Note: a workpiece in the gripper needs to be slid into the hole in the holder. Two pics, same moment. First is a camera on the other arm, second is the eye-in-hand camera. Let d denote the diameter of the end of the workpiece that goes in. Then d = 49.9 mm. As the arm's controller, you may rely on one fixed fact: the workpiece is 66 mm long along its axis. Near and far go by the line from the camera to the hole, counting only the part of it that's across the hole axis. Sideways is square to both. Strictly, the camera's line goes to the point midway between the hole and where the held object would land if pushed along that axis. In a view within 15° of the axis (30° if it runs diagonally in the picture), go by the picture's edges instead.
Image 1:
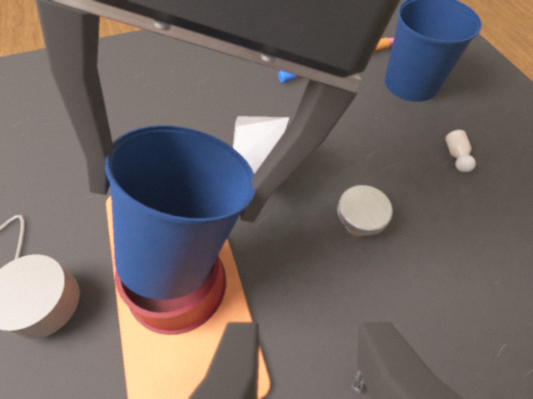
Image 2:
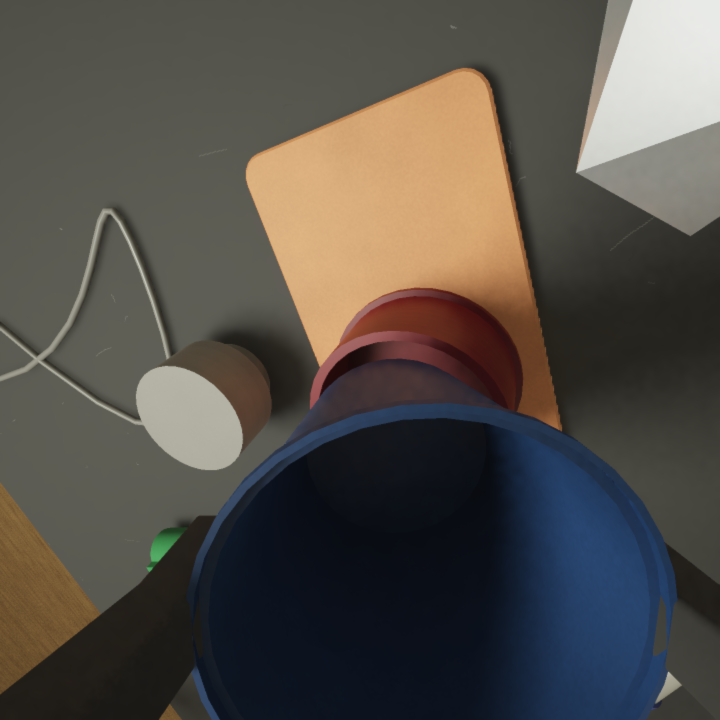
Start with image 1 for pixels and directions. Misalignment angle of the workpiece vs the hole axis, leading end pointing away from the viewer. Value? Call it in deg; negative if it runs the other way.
-4
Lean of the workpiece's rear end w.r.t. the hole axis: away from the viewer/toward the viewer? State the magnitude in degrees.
4° away
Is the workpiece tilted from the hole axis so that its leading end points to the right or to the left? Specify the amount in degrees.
24° left
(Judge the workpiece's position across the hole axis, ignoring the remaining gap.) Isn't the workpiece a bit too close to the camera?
Yes
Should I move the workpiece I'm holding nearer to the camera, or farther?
I should move it farther.
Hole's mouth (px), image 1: [167, 266]
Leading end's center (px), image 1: [163, 260]
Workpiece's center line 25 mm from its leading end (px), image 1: [170, 229]
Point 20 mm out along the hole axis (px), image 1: [159, 251]
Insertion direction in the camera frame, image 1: [-0.02, 0.54, 0.84]
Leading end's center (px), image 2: [395, 449]
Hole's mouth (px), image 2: [404, 425]
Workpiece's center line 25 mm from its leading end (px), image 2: [403, 493]
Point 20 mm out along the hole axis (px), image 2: [386, 470]
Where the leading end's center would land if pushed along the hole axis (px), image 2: [404, 428]
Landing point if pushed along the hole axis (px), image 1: [167, 267]
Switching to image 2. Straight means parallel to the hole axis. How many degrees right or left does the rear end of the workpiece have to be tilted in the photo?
12° left.
